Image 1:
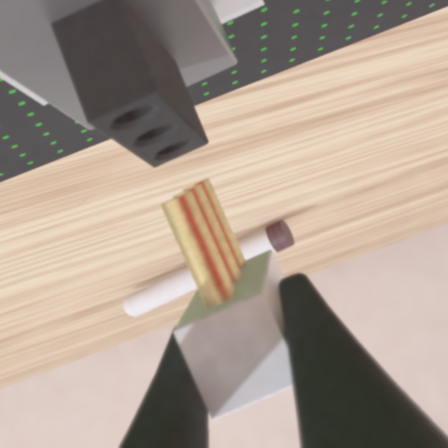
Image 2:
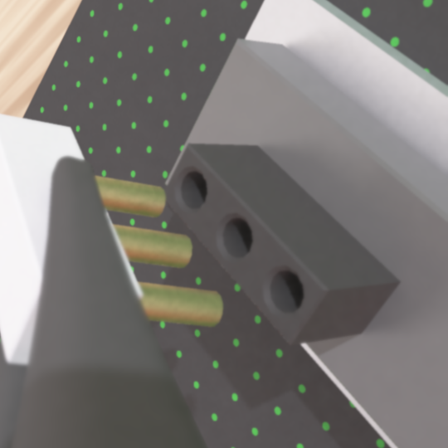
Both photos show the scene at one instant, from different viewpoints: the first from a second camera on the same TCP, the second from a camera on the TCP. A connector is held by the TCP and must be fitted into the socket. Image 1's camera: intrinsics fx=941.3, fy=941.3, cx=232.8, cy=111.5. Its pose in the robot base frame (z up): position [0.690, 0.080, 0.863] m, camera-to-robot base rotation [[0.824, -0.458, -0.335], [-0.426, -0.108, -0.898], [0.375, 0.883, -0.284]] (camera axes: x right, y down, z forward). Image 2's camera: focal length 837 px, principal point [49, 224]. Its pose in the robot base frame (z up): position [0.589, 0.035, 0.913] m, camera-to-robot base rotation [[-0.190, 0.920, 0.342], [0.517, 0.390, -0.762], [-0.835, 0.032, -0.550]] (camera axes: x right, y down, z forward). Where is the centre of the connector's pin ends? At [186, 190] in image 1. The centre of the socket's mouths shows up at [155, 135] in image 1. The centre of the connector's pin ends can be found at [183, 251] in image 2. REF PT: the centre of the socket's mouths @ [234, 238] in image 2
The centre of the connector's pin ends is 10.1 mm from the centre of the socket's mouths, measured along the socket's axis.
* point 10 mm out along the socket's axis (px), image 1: [179, 194]
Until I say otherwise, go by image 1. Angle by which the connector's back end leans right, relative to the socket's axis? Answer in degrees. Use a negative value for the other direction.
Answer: 2
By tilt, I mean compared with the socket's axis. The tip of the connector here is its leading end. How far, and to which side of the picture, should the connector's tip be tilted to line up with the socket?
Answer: 2° to the right
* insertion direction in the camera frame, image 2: [0.83, -0.03, 0.55]
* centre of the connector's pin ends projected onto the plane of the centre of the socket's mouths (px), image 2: [232, 248]
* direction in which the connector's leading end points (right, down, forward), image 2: [0.92, 0.13, 0.37]
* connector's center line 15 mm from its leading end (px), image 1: [226, 281]
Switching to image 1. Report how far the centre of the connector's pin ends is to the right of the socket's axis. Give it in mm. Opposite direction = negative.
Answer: 1
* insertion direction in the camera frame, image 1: [-0.38, -0.88, 0.28]
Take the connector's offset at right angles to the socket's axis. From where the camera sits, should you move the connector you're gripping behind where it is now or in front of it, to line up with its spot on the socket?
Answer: Behind
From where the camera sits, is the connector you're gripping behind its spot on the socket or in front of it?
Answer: In front
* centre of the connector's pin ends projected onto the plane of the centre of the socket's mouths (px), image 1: [162, 131]
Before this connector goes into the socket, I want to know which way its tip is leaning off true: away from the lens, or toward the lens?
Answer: Toward the lens
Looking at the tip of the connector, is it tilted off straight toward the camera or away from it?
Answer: Toward
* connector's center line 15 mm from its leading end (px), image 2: [90, 238]
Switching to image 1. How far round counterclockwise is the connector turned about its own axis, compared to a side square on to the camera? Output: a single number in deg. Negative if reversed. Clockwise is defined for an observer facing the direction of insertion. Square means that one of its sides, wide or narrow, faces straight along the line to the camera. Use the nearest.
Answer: 9
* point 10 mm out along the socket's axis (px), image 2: [185, 240]
